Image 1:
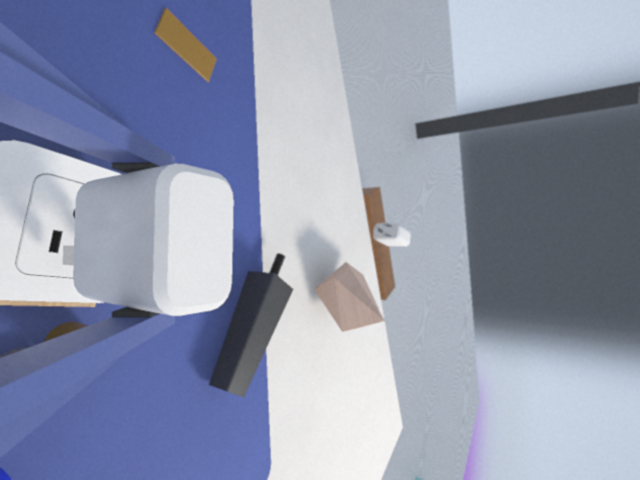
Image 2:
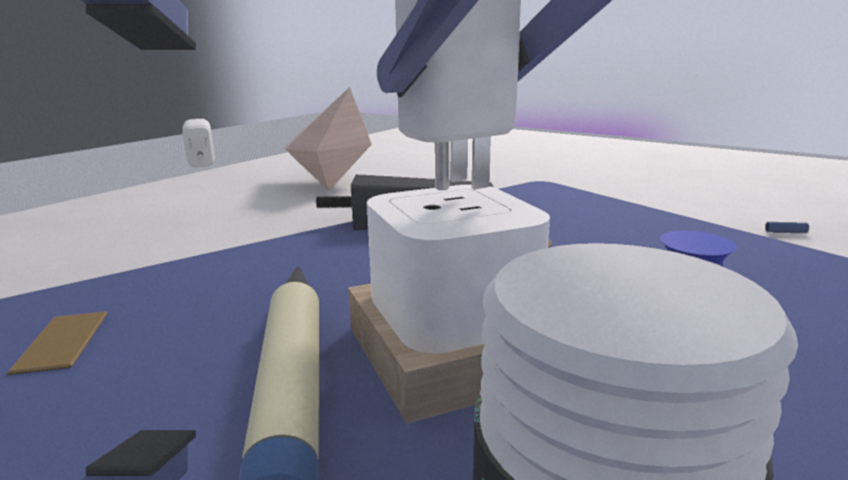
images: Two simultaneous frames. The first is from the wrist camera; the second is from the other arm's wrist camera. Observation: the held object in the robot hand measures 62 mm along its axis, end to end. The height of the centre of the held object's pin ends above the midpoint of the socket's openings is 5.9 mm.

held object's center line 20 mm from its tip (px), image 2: (457, 126)
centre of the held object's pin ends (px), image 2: (456, 186)
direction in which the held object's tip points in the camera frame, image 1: [-0.84, 0.00, 0.55]

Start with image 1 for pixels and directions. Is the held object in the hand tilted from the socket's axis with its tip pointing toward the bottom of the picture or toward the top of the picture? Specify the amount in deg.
0°
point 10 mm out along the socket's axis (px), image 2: (448, 176)
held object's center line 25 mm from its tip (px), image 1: (125, 239)
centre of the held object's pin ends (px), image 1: (86, 239)
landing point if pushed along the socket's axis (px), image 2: (456, 203)

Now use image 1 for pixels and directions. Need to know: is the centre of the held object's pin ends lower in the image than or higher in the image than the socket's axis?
lower

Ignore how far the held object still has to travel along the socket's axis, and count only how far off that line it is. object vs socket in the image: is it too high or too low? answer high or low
low
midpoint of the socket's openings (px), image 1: (79, 230)

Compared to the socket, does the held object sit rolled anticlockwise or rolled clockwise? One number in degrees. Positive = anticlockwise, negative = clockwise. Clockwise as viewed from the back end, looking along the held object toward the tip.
9

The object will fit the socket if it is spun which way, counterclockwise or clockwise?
clockwise
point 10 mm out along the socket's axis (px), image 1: (93, 230)
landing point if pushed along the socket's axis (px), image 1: (78, 239)
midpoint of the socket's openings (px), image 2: (448, 205)

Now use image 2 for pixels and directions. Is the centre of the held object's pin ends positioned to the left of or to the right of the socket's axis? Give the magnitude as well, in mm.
right, 2.9 mm

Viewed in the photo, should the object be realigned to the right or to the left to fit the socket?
Left

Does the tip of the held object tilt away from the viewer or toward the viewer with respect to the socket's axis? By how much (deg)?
0°
